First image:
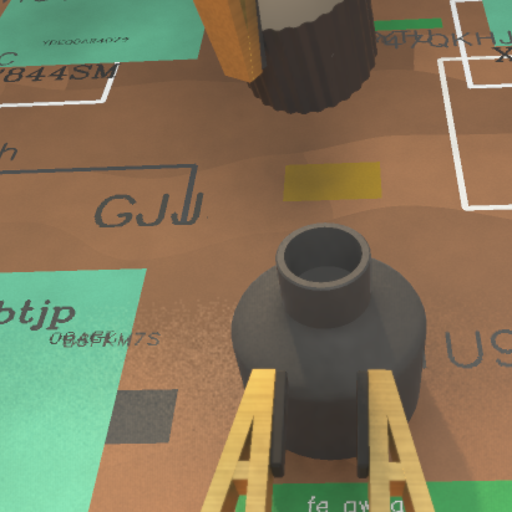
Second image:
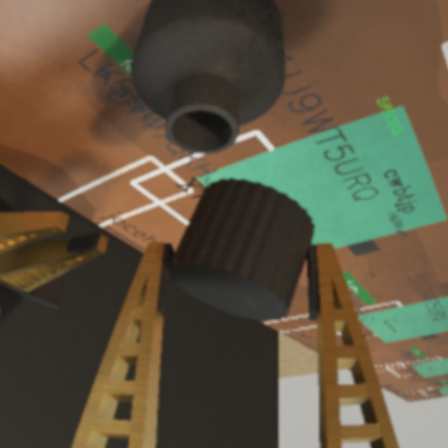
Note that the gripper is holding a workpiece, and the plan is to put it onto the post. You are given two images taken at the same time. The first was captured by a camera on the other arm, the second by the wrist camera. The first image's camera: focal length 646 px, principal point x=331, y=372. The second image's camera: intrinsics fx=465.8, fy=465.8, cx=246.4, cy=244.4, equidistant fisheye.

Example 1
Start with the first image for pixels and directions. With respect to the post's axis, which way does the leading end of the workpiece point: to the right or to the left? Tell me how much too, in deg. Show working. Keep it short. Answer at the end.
Leading end at x=310, y=58
10 mm back along its center line: x=300, y=21
If it were straight, that would be at x=306, y=11
The difference has a component of 7.2 px to the left
At about 4.86 px/mm, that's 7.2 / 4.86 = 1.5 mm
Its back end leans asin(1.5 / 10) = 9° that way, so its leading end points to the right
So: 9° right

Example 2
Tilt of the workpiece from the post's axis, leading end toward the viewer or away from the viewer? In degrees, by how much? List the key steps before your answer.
If it were straight, the workpiece would be seen about 62° from end-on
It's seen about 46° from end-on
Its back end leans 62 - 46 = 16° toward the viewer, so its leading end points away from the viewer
So: 16° away

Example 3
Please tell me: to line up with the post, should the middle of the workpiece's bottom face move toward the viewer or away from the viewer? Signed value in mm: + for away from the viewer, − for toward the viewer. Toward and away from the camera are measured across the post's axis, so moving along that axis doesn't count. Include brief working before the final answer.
The first image: leading end at x=310, y=58, post at x=323, y=253
The second image: leading end at x=257, y=214, post at x=201, y=131
Let g be the gap along the axis, d the offset away from the first image's camera, and s the offset to the right in the first image
s ≈ 0.5 mm
In the first image it looks 42.4 mm out along the axis: 0.72 g + 0.69 d = 42.4
In the second image it looks 19.1 mm out along the axis: 0.74 g - 0.46 d + 0.49 s = 19.1
Solving: g = 38.6 mm, d = 21.1 mm
So: -21.1
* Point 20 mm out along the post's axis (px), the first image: x=317, y=188
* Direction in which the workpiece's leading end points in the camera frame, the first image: [0.17, 0.31, 0.93]
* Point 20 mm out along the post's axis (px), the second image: x=197, y=182
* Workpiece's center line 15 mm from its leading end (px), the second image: x=237, y=267
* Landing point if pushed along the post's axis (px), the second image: x=257, y=105
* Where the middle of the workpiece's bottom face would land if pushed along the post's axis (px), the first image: x=320, y=198

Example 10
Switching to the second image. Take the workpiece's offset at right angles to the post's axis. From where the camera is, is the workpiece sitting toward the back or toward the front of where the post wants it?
front

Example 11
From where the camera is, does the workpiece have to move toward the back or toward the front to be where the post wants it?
back
